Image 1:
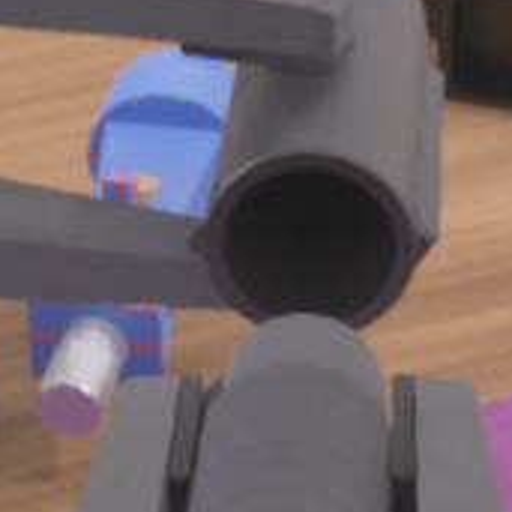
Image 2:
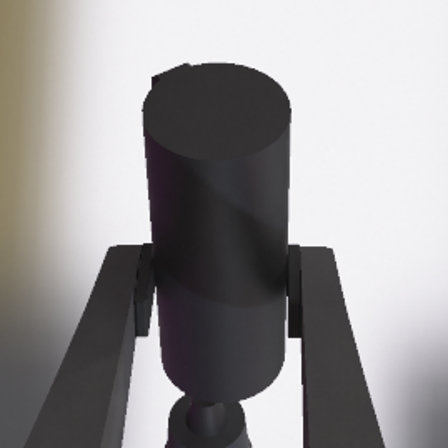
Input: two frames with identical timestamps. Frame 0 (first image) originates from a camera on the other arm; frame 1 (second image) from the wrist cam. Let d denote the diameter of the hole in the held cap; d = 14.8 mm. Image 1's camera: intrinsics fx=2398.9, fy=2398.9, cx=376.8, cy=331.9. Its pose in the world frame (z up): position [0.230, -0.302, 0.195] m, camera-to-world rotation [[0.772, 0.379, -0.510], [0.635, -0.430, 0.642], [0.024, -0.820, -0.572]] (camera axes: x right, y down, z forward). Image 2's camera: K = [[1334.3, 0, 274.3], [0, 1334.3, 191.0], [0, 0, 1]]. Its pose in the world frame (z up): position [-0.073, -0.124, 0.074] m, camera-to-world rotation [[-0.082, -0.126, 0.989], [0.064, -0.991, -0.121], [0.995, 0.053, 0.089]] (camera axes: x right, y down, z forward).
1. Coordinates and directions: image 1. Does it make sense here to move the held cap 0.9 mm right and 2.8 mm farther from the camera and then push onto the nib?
Yes. It's already straight, so go ahead.
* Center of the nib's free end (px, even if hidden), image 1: [309, 344]
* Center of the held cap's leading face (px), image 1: [309, 247]
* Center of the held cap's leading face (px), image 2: [223, 354]
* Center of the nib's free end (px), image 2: [205, 396]
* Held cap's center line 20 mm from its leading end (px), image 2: [220, 262]
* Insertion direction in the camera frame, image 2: [-0.01, 0.71, 0.70]
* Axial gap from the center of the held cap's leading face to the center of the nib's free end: 11.3 mm
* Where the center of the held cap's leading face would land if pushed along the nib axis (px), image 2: [224, 400]
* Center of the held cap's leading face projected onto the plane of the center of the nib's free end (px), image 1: [301, 313]
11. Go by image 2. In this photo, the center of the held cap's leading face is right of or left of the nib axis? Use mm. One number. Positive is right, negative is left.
+2.8
